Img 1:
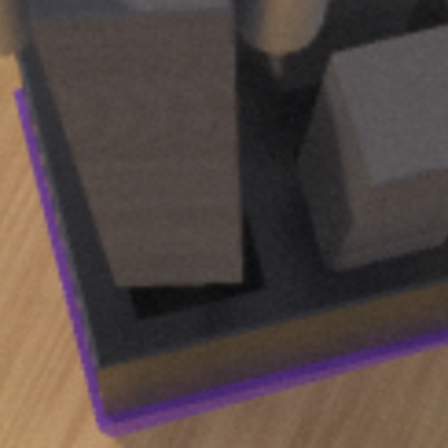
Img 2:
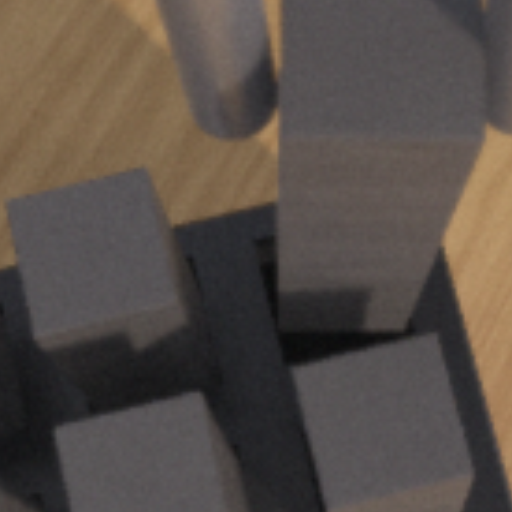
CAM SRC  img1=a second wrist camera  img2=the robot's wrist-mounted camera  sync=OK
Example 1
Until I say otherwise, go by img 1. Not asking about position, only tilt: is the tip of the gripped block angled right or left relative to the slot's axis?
Right
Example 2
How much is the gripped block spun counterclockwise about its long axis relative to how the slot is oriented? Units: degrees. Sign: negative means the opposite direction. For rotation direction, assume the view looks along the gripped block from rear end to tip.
-14
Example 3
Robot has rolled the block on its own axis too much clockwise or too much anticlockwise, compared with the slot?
clockwise
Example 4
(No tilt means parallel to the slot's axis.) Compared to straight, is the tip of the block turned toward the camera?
Yes
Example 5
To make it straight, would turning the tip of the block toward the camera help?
No
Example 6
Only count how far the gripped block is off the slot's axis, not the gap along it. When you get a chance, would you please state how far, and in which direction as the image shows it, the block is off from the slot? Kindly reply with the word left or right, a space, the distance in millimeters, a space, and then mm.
left 1.3 mm
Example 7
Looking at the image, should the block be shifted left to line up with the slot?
No
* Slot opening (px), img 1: (185, 241)
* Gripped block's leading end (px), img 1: (178, 225)
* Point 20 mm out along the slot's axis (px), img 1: (188, 204)
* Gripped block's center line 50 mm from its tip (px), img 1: (154, 85)
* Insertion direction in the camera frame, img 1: [0.01, 0.20, 0.98]
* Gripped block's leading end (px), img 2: (340, 269)
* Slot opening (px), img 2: (333, 286)
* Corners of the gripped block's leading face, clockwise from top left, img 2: (277, 207), (401, 208), (403, 331), (277, 330)
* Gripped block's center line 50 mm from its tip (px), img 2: (359, 163)
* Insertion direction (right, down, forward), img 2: [0.01, 0.20, 0.98]
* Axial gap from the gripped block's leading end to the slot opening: 9.2 mm
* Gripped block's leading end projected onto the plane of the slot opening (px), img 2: (341, 287)
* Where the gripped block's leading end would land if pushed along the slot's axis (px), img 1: (176, 241)
